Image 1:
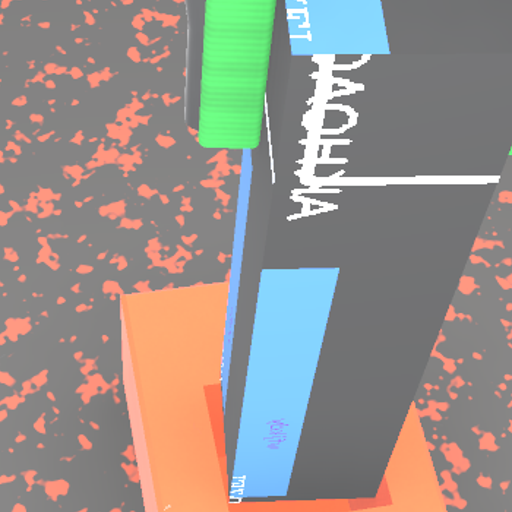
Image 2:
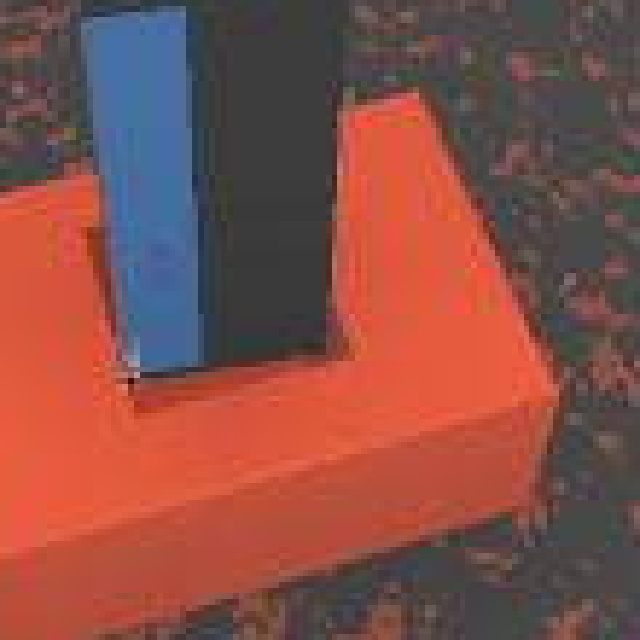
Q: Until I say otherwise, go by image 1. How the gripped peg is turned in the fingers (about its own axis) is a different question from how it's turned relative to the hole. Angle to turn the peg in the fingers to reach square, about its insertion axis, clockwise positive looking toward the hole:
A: +3°
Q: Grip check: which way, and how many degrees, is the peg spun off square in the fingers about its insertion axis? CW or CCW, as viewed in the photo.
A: CCW 3°
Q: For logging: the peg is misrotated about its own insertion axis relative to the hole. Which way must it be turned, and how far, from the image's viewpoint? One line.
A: counterclockwise 7 degrees
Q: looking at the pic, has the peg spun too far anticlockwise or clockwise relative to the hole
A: clockwise
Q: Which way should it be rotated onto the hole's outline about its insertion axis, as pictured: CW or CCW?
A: CCW
